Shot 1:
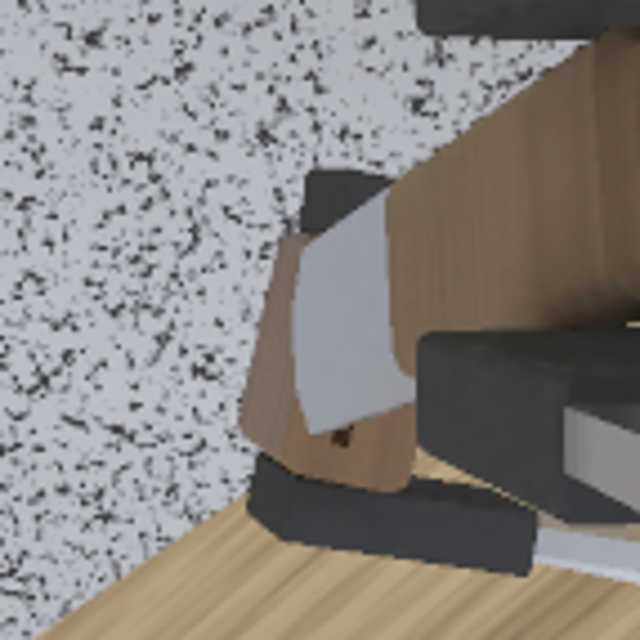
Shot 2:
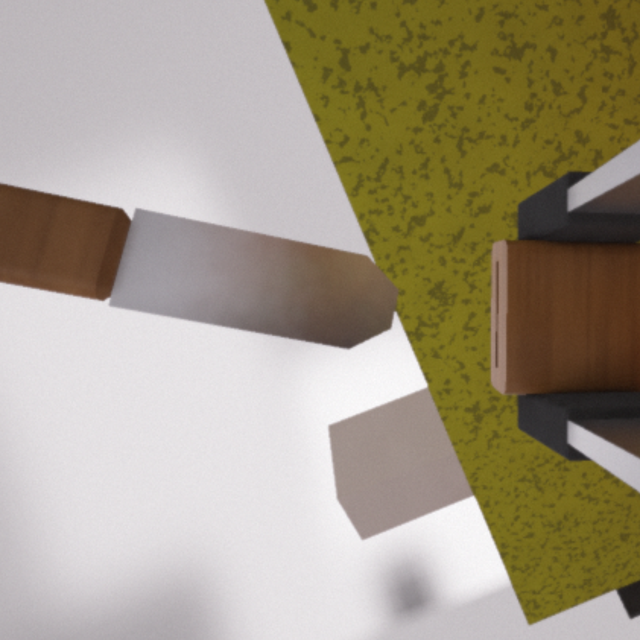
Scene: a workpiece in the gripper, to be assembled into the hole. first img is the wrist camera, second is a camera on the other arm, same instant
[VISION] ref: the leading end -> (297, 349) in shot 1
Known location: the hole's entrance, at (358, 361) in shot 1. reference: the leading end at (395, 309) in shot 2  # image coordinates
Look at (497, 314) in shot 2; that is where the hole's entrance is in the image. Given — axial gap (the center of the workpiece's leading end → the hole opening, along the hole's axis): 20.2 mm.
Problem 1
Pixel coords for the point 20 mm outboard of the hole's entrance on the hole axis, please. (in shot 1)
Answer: (395, 374)
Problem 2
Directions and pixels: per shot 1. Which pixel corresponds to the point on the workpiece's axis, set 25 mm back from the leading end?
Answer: (349, 321)
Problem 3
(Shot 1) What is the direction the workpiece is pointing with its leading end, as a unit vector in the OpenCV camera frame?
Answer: [-0.26, 0.18, 0.95]
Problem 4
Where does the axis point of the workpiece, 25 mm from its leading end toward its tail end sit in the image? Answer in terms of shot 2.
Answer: (277, 286)
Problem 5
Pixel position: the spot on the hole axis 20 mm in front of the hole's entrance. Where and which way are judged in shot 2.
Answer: (398, 314)
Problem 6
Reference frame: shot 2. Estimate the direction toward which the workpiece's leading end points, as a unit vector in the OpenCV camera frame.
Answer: [0.97, 0.19, 0.18]
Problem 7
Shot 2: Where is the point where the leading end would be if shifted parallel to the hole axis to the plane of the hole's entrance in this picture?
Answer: (487, 309)
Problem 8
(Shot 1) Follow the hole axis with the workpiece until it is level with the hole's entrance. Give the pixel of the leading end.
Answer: (266, 337)
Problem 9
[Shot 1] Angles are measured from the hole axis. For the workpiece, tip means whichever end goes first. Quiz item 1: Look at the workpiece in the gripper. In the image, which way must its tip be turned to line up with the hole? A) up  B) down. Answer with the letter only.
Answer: A
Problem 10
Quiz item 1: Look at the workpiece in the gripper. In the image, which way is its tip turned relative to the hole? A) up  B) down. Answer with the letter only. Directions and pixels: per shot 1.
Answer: B
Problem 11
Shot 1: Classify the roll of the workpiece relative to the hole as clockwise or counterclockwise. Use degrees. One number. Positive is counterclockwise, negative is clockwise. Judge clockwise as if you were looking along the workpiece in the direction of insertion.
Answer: 13
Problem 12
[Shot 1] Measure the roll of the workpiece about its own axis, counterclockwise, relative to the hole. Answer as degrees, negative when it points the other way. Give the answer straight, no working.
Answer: 13
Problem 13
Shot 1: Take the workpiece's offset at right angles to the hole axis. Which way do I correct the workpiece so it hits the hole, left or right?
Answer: right
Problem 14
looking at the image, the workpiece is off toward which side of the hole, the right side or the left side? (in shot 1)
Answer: the left side
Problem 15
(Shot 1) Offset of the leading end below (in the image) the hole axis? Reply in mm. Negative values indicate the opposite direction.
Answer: -3.2
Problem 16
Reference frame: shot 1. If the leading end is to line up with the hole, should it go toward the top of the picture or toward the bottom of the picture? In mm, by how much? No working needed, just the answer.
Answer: down, 3.2 mm
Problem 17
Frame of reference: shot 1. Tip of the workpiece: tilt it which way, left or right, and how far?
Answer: 2° to the right
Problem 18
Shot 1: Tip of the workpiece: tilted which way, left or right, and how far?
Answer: 2° to the left
